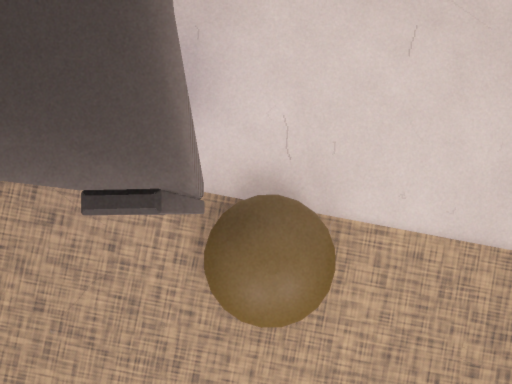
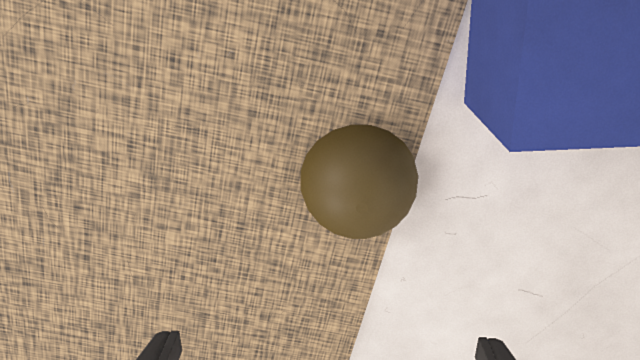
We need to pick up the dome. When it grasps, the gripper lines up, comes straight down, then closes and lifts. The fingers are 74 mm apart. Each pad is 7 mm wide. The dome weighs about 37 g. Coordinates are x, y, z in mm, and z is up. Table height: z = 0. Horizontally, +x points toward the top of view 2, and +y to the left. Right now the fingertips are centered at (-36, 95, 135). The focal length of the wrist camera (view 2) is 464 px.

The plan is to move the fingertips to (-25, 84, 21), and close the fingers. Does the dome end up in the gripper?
No.

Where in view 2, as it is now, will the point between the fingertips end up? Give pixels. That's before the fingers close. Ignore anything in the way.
(355, 143)

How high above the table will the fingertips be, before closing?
21 mm

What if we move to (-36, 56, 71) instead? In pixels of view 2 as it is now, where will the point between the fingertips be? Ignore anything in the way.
(434, 218)
